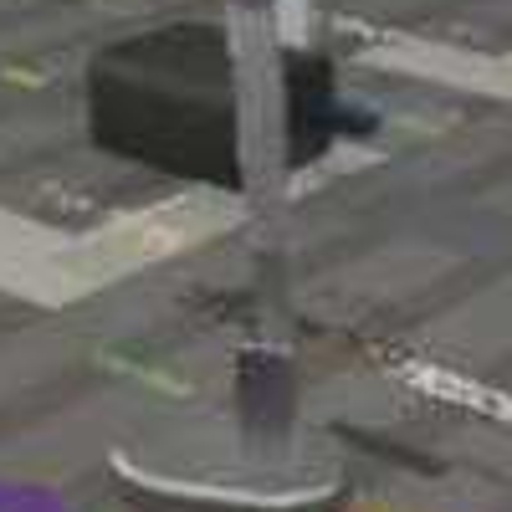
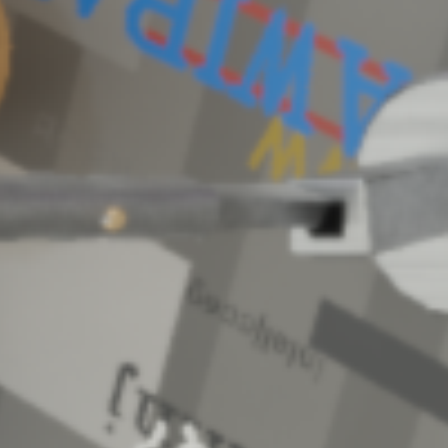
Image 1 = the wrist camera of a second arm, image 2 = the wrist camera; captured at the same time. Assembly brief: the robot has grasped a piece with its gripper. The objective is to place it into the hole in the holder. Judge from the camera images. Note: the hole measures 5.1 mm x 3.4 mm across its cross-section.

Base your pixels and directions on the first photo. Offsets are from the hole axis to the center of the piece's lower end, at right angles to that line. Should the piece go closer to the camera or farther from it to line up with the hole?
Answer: Farther

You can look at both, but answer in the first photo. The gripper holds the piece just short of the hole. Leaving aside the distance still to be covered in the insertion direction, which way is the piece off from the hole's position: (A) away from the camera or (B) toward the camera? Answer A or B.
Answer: B

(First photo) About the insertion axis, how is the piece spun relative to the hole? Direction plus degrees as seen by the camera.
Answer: CW 16.5°

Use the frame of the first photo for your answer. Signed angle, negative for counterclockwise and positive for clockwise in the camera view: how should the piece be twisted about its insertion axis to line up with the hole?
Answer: -16.5°

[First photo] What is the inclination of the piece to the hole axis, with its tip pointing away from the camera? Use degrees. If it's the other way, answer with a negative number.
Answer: +7.5

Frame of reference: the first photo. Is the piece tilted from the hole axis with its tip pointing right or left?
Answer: right

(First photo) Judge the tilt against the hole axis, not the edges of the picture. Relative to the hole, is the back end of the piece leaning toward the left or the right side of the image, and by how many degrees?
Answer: Toward the left side, 4.5 degrees

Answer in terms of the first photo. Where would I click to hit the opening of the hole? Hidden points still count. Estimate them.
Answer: x=269, y=336

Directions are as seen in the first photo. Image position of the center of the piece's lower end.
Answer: x=278, y=338

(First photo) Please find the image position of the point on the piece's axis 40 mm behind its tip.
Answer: x=256, y=64

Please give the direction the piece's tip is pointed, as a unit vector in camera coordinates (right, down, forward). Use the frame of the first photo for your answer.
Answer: [0.06, 0.70, 0.71]

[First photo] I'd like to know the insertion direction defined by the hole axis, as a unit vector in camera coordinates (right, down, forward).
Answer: [-0.02, 0.79, 0.61]

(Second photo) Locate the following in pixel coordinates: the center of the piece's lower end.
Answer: x=305, y=207

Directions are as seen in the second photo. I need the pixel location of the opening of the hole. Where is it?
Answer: x=324, y=219

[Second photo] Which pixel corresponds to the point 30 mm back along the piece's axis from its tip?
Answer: x=52, y=207

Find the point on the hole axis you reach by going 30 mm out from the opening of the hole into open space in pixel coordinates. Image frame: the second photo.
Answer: x=64, y=279

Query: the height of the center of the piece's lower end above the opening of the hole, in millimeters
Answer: 0.4 mm

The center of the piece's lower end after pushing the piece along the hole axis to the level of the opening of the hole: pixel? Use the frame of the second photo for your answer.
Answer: x=308, y=206

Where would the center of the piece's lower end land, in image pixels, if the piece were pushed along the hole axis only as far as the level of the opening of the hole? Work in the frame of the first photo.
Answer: x=278, y=341
